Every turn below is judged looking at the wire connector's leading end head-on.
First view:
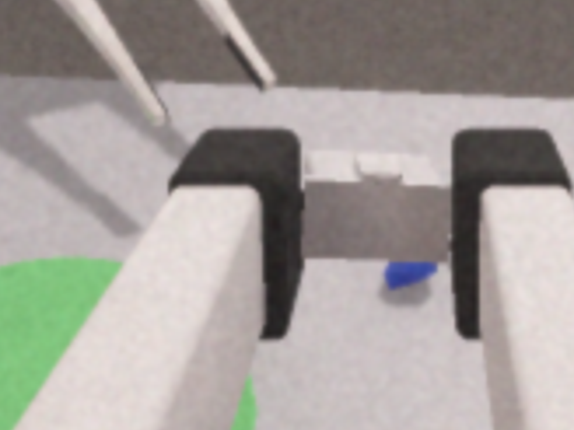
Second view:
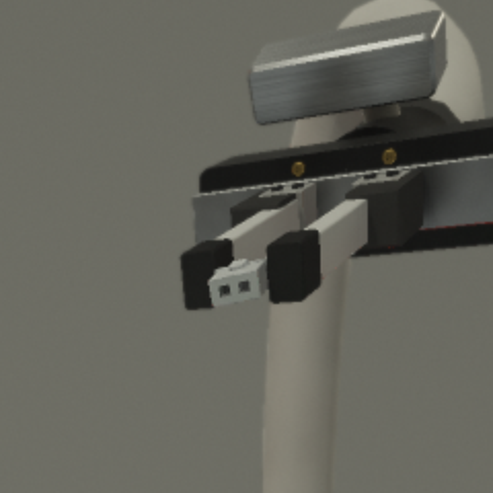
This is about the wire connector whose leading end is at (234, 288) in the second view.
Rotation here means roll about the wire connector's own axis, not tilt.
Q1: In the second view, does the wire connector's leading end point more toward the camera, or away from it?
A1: Toward
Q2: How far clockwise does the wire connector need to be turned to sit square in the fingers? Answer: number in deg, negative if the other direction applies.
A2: 5
